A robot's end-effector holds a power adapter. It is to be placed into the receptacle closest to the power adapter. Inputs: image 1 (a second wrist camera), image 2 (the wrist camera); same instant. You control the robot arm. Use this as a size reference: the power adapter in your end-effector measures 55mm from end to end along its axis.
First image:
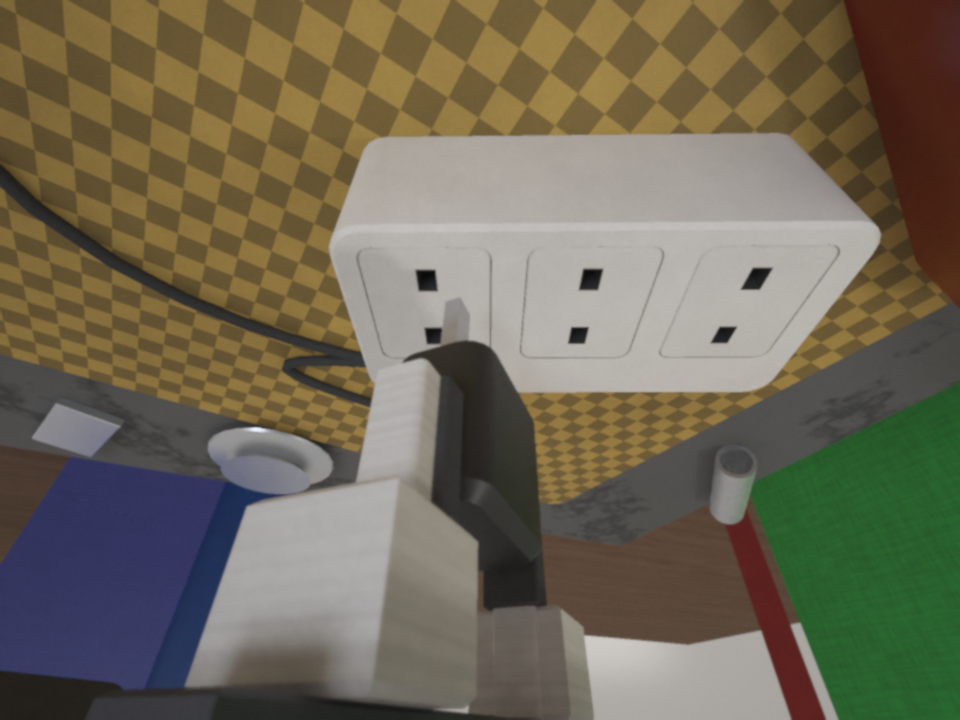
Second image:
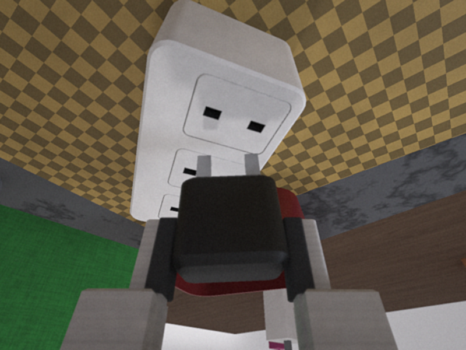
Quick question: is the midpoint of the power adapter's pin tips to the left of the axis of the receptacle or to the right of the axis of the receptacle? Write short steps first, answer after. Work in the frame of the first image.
Leading end at (474, 335), receptacle at (430, 310)
Gap along the axis ≈ 11.5 mm
Pushed straight in, it lands at (475, 306)
Its miss has a component of 44.4 px to the right
Scale that way ≈ 3.49 px/mm
Offset = 44.4 / 3.49 = 12.7 mm
Final answer: right
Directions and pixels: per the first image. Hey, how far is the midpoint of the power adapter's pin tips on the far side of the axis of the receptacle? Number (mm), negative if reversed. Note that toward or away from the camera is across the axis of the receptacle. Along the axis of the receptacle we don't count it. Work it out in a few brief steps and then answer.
The first image: leading end at (474, 335), receptacle at (430, 310)
The second image: leading end at (227, 156), receptacle at (234, 120)
Let g be the gap along the axis, d the offset away from the first image's camera, and s the offset to the right in the first image
s ≈ 12.7 mm
In the first image it looks 5.4 mm out along the axis: 0.7 g + 0.72 d - 0.05 s = 5.4
In the second image it looks 17.0 mm out along the axis: 0.61 g - 0.36 d + 0.71 s = 17.0
Solving: g = 11.5 mm, d = -2.8 mm
Final answer: -2.8
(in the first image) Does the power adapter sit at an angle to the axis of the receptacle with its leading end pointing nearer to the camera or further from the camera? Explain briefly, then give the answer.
If it were straight, the power adapter would be seen about 47° from end-on
It's seen about 45° from end-on
Its rear end leans 47 - 45 = 2° nearer to the camera, so its leading end points further from the camera
Final answer: further
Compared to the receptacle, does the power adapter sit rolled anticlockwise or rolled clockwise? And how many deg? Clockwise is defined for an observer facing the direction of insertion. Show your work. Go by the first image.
Across its leading end, its midline runs from (468, 337) to (481, 334)
Matched to the receptacle, that would run from (467, 335) to (482, 335)
So it's rolled about 22° anticlockwise
Final answer: 22° anticlockwise
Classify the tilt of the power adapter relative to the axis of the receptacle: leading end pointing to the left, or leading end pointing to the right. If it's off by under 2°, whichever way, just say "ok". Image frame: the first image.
ok
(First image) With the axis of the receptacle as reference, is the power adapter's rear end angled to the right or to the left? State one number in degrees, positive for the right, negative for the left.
-1
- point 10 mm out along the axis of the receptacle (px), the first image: (428, 335)
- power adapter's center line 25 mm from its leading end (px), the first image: (471, 411)
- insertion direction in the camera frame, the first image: [0.01, -0.77, 0.64]
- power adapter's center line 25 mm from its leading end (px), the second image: (229, 200)
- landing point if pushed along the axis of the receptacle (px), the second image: (228, 140)
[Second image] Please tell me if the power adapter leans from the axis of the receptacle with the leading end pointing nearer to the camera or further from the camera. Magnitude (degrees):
0°
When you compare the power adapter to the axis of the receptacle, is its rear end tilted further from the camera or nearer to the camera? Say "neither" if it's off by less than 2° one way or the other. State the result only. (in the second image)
neither
